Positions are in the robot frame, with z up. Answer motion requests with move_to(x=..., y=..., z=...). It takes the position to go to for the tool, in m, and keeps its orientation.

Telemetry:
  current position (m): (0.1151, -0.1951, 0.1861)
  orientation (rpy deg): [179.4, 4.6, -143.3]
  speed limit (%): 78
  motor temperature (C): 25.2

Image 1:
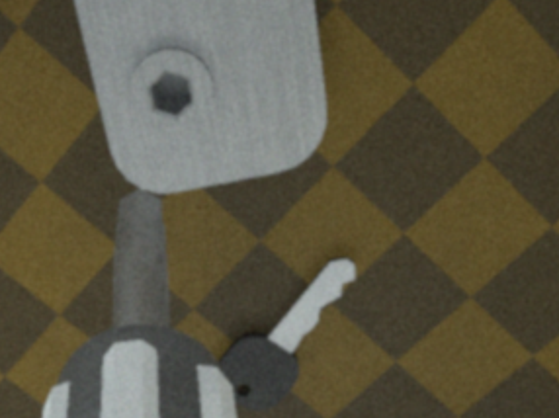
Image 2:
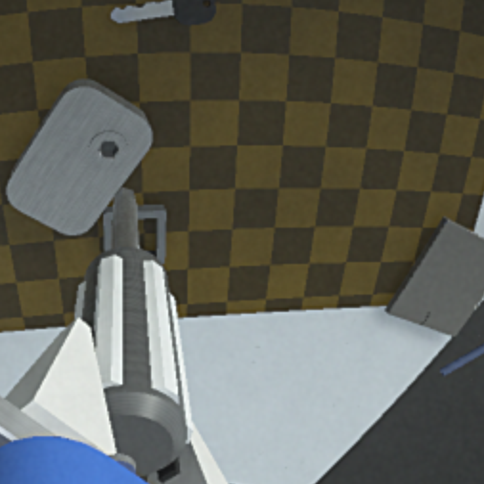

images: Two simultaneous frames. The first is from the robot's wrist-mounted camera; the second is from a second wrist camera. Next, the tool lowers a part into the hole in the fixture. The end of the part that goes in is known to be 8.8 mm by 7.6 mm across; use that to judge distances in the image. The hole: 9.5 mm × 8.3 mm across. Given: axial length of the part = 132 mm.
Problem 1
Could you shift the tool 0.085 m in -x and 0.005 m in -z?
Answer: move_to(x=0.0301, y=-0.1951, z=0.1811)
